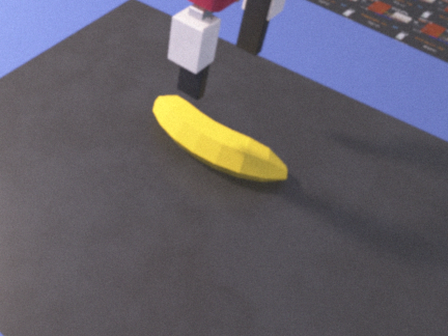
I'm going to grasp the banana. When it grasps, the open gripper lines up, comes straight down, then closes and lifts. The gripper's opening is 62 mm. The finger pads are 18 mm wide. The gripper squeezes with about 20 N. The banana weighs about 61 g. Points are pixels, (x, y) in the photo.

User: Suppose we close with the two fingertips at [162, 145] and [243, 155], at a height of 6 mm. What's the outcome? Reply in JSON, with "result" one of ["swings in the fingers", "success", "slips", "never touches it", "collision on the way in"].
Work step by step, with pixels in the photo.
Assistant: Way in: a finger hits the banana at [251, 139].
Answer: {"result": "collision on the way in"}
